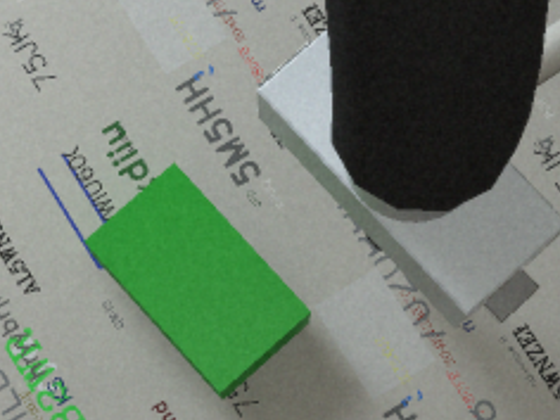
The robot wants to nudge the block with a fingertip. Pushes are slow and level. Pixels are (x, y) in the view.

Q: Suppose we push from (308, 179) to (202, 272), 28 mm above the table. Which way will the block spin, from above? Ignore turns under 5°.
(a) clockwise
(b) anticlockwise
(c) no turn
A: c
